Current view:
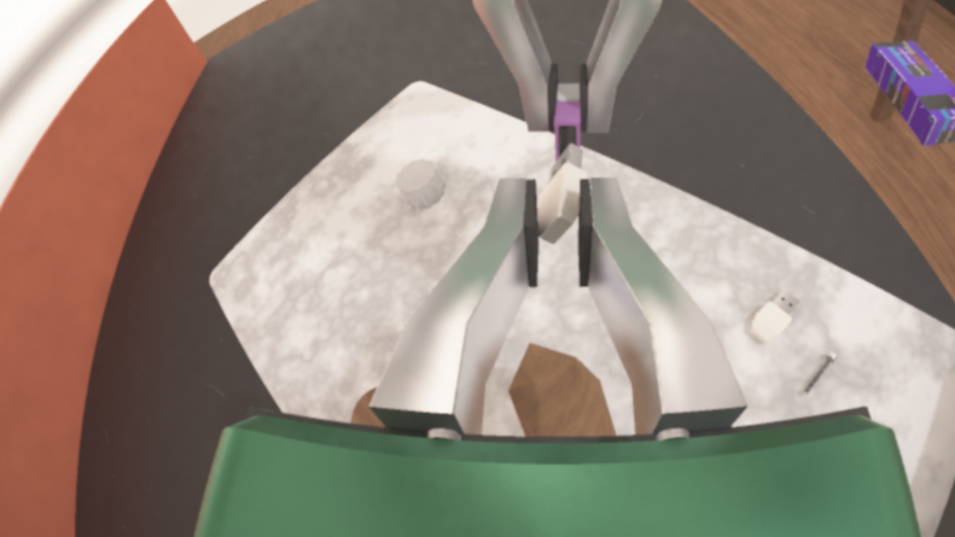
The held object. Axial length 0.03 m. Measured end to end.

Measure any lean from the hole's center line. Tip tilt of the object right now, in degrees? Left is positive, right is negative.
-3.9°
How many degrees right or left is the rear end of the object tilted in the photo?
3.9° left.
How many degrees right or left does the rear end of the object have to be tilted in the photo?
3.9° right.
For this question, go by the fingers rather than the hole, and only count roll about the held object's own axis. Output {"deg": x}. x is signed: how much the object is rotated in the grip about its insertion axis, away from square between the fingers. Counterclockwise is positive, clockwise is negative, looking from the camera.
{"deg": -30.7}
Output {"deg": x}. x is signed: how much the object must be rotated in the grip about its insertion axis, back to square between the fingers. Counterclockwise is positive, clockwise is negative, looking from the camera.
{"deg": 30.7}
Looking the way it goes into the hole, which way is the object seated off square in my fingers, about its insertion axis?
Clockwise
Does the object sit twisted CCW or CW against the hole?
It sits twisted 31.5° CW.
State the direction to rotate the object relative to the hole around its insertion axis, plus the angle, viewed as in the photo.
counterclockwise, 31.5°
